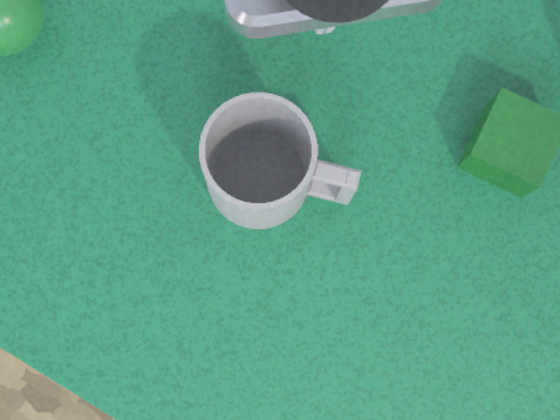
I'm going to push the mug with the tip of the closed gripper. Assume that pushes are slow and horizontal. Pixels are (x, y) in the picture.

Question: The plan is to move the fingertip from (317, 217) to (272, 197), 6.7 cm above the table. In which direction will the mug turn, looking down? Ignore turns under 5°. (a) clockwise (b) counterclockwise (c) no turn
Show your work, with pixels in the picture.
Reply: In the picture, it goes mostly left.
The center of mass is at (268, 169). Projected to the push's height, it's at (268, 163).
The push's line passes below the center of mass.
Pushing left, below the center of mass, turns it clockwise.
Answer: a
